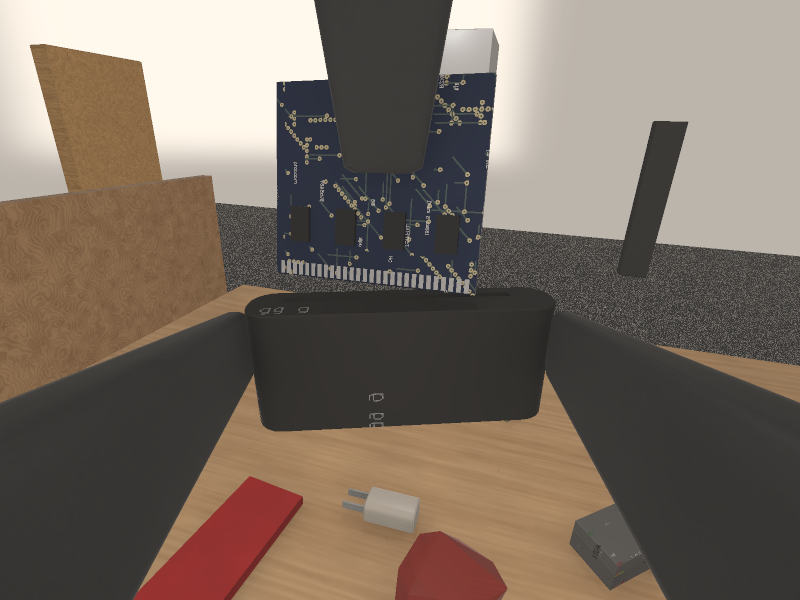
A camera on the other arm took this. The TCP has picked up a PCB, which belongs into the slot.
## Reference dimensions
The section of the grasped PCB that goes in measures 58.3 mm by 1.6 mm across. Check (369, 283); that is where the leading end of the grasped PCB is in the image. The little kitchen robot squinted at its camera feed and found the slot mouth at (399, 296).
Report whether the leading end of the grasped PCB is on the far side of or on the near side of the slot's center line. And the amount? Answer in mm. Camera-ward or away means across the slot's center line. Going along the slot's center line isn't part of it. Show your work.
Leading end at (369, 283), slot at (399, 296)
Gap along the axis ≈ 1.6 mm
Pushed straight in, it lands at (369, 288)
Its miss has a component of 8.6 px to the far side
Scale that way ≈ 1.35 px/mm
Offset = 8.6 / 1.35 = 6.4 mm
So: far side, 6.4 mm
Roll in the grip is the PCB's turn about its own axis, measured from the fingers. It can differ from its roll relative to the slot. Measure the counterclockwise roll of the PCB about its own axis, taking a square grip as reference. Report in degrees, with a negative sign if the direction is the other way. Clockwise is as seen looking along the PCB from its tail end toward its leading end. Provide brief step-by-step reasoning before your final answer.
Across its leading end, its midline runs from (281, 273) to (471, 295)
Square in the fingers, that would run from (264, 279) to (469, 286)
So it's rolled about 25° clockwise
So: -25
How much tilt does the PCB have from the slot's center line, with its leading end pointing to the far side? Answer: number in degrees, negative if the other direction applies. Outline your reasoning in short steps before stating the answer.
Leading end at (369, 283)
20 mm back along its center line: (372, 209)
If it were straight, that would be at (367, 210)
The difference has a component of 2.5 px to the far side
At about 0.7 px/mm, that's 2.5 / 0.7 = 3.6 mm
Its tail end leans asin(3.6 / 20) = 10° that way, so its leading end points to the near side
So: -10
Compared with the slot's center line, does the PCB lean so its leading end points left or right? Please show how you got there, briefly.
Leading end at (369, 283)
20 mm back along its center line: (372, 209)
If it were straight, that would be at (367, 210)
The difference has a component of 4.5 px right
At about 3.82 px/mm, that's 4.5 / 3.82 = 1.2 mm
Its tail end leans asin(1.2 / 20) = 3° that way, so its leading end points left
So: left
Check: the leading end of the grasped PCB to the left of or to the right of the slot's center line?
left
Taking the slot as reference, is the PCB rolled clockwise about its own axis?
yes
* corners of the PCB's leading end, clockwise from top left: (279, 273), (283, 272), (472, 294), (471, 295)
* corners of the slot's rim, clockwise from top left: (286, 298), (507, 292), (510, 295), (284, 301)
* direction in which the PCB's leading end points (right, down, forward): [-0.06, 0.98, 0.21]
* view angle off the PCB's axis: 80 degrees
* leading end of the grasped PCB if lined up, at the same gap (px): (399, 291)
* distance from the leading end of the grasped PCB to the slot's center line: 10.2 mm
